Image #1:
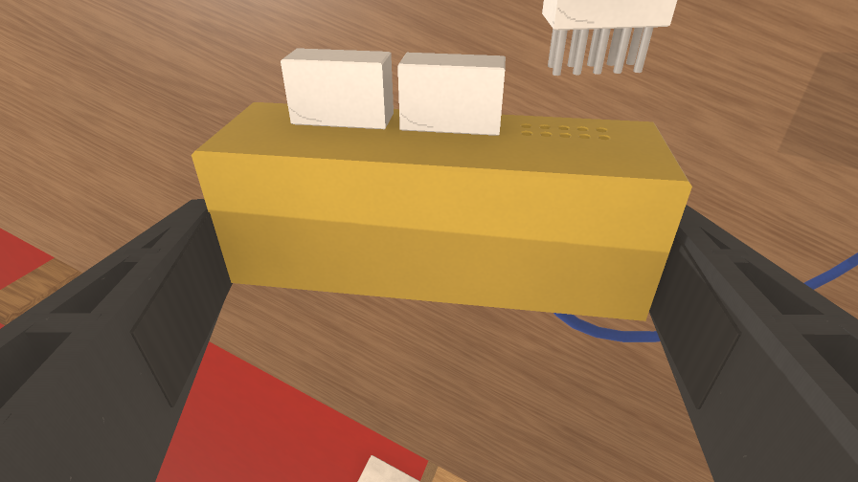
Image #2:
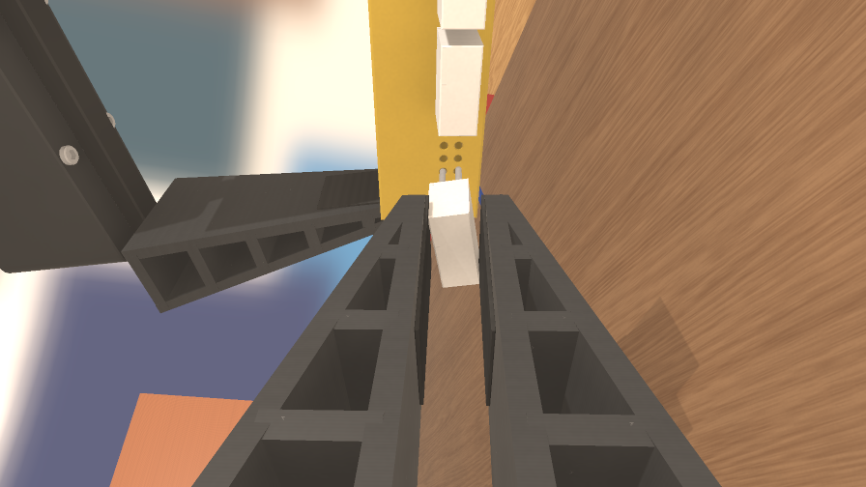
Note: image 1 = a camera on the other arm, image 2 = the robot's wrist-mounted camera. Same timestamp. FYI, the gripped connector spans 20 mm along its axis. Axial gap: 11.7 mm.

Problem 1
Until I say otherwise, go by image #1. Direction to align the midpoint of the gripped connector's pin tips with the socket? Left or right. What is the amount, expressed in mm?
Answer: left, 3 mm
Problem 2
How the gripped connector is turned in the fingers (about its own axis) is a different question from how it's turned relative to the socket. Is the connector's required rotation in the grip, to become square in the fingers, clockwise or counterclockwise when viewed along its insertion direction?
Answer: Clockwise
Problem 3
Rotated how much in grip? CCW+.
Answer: +8°
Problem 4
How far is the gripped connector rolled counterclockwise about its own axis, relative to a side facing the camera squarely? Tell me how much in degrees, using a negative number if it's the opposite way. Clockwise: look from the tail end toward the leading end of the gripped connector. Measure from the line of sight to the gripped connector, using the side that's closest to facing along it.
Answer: +21
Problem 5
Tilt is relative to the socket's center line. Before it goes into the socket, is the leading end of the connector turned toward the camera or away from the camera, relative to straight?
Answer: away
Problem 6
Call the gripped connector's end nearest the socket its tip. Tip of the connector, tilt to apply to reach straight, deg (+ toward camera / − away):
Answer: 5°
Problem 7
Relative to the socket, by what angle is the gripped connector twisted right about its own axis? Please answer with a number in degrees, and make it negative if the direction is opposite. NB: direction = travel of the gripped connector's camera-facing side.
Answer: +11
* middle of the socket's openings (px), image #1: (564, 131)
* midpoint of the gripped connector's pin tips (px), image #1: (593, 68)
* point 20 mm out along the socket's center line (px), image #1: (583, 16)
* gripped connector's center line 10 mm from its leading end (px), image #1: (606, 7)
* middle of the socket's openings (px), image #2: (450, 159)
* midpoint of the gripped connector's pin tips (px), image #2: (455, 196)
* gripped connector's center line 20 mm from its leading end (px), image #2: (455, 252)
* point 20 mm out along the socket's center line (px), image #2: (458, 205)
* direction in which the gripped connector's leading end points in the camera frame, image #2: [0.03, -0.62, 0.79]
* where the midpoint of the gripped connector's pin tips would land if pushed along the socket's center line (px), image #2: (451, 170)
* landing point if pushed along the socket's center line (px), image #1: (582, 132)
